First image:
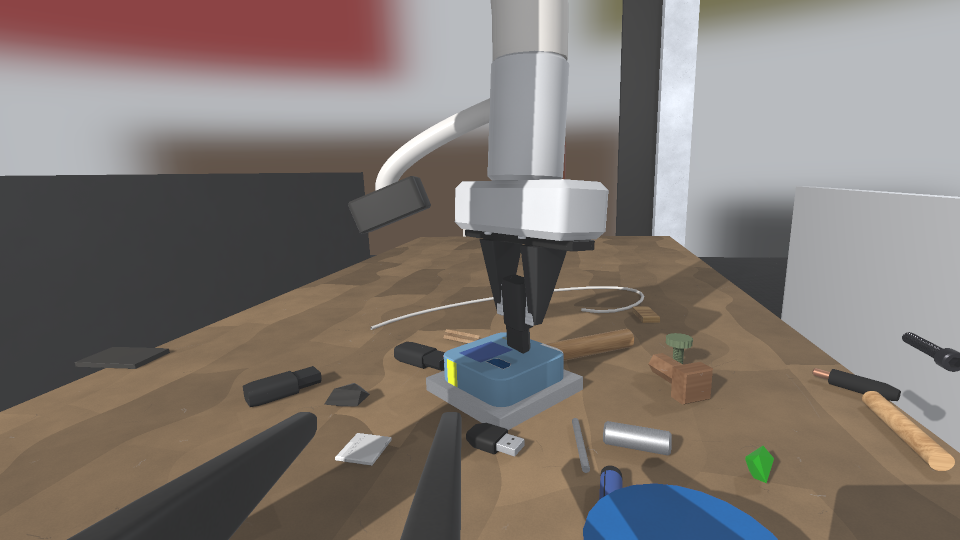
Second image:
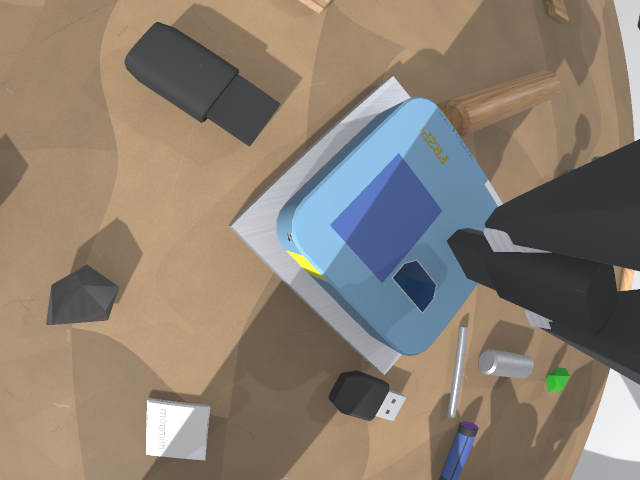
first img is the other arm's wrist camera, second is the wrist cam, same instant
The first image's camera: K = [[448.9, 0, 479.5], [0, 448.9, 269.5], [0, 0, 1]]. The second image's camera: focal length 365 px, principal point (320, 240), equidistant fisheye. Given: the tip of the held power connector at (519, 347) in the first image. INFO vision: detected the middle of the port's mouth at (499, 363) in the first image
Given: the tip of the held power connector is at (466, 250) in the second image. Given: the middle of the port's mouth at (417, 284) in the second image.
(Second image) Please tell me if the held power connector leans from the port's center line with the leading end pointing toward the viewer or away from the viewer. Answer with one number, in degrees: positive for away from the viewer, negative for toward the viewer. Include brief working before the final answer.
If it were straight, the held power connector would be seen about 43° from end-on
It's seen about 43° from end-on
Its rear end leans 43 - 43 = 0°
So: 0
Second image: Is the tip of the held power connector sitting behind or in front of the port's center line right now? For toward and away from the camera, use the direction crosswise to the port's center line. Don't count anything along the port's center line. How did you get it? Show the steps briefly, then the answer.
The second image: leading end at (466, 250), port at (417, 284)
The first image: leading end at (519, 347), port at (499, 363)
Let g be the gap along the axis, d the offset away from the second image's camera, and s the offset downward in the second image
s ≈ -13.4 mm
In the second image it looks 12.7 mm out along the axis: 0.6 g + 0.8 d + 0.08 s = 12.7
In the first image it looks 10.6 mm out along the axis: 0.91 g - 0.09 d - 0.4 s = 10.6
Solving: g = 6.9 mm, d = 12.0 mm
So: Behind
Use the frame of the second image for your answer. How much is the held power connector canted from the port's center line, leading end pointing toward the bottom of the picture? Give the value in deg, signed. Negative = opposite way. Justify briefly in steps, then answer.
Leading end at (466, 250)
50 mm back along its center line: (598, 295)
If it were straight, that would be at (606, 266)
The difference has a component of 30.4 px toward the bottom of the picture
At about 4.46 px/mm, that's 30.4 / 4.46 = 6.8 mm
Its rear end leans asin(6.8 / 50) = 8° that way, so its leading end points toward the top of the picture
So: -8
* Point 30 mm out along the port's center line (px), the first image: (498, 321)
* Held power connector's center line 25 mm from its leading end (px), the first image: (518, 315)
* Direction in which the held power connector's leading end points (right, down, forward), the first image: [0.08, 0.94, 0.33]
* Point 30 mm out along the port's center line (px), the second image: (483, 301)
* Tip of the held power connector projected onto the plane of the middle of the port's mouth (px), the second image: (452, 249)
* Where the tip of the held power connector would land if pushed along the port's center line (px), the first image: (520, 356)
